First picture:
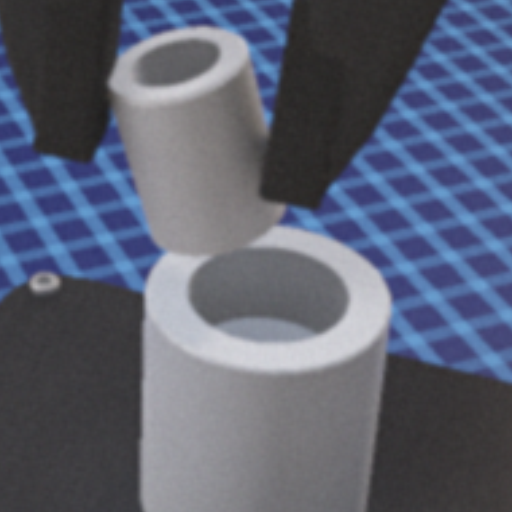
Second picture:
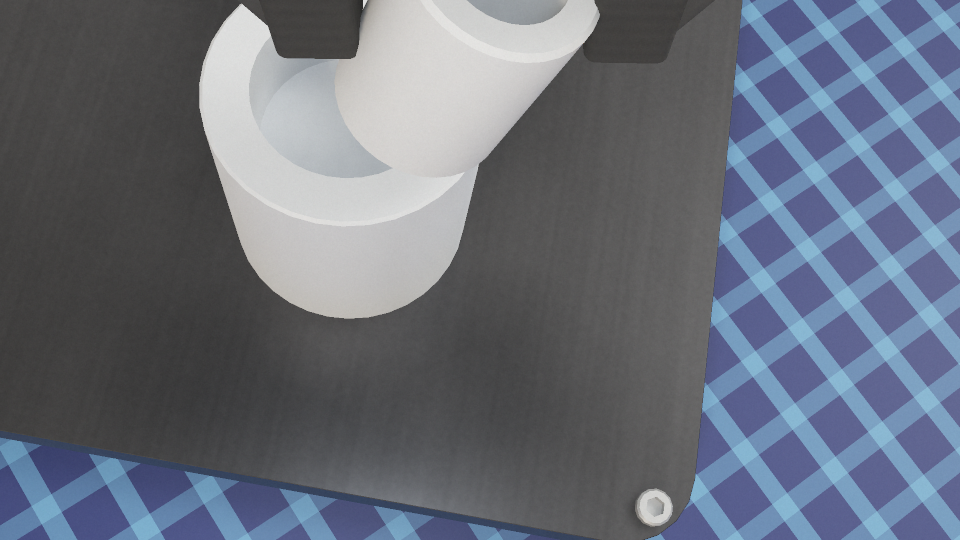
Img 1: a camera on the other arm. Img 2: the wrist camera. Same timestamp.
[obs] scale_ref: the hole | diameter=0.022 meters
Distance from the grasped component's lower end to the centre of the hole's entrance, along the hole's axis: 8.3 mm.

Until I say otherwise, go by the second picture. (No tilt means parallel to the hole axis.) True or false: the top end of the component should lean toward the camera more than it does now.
True

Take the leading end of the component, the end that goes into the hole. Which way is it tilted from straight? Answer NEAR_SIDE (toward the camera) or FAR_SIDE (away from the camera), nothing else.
NEAR_SIDE

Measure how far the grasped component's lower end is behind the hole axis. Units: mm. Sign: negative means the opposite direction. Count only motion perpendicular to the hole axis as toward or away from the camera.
-4.9

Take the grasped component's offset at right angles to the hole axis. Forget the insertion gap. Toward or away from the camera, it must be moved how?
Away from the camera

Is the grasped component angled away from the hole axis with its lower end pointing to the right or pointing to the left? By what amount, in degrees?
Left, 15°

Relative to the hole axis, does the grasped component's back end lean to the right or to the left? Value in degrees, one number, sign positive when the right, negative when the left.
15

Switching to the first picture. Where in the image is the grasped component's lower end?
(217, 214)

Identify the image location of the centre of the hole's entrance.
(268, 293)

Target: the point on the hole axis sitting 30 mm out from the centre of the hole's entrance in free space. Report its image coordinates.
(282, 99)

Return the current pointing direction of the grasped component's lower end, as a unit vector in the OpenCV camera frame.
[0.25, 0.80, 0.54]

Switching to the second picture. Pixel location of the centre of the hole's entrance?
(347, 88)

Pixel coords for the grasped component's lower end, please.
(421, 96)

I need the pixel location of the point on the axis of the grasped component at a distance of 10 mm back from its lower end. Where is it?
(453, 47)

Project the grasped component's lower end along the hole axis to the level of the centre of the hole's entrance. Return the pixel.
(417, 131)

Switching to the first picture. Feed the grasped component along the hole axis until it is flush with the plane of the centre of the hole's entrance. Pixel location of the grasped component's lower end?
(214, 264)
